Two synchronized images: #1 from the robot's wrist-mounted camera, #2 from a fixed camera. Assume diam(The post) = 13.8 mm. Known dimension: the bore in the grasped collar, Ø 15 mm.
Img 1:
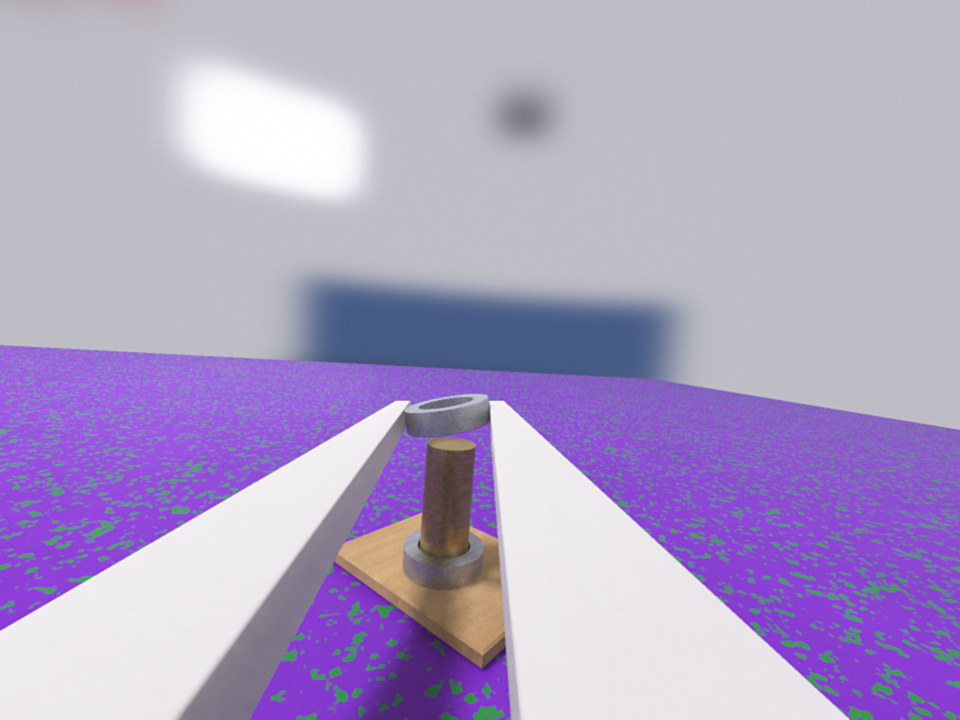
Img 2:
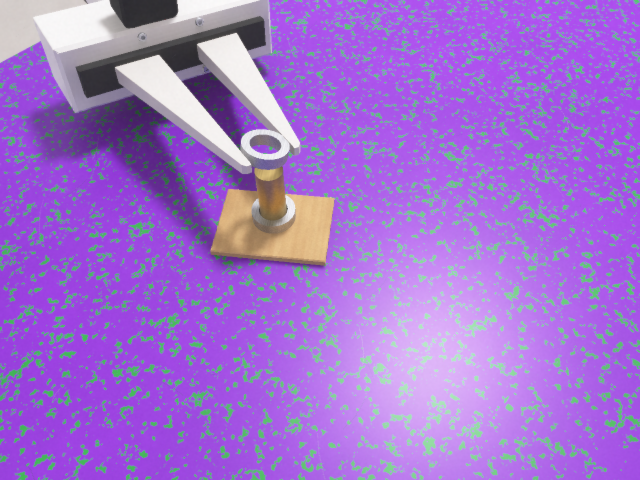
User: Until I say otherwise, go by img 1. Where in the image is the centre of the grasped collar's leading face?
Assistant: [449, 425]
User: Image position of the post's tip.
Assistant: [451, 443]
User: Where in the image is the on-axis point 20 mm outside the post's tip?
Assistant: [456, 373]
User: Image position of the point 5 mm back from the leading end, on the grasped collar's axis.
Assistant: [446, 407]
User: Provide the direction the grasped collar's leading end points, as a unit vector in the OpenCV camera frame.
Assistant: [0.15, 0.99, 0.06]
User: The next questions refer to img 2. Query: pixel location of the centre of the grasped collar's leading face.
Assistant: [264, 154]
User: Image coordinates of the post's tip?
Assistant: [268, 170]
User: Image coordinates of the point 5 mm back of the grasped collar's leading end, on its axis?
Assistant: [265, 146]
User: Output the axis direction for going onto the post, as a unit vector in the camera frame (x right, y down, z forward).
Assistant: [0.01, 0.60, 0.80]
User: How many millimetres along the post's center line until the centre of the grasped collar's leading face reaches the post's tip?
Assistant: 6.1 mm
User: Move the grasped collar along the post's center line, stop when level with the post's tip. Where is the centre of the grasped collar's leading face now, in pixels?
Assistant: [265, 163]
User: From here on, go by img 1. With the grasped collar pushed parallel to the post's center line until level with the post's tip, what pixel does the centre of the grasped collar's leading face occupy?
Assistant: [448, 447]
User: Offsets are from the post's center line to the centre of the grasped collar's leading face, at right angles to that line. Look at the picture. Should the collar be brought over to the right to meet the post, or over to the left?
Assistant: right
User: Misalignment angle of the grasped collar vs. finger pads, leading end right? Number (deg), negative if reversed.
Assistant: 9
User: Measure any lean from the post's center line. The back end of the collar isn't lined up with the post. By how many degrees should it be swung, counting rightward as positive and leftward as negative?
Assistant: +13°
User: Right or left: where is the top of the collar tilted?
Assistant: left
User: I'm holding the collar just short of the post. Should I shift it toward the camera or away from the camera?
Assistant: I should shift it away from the camera.
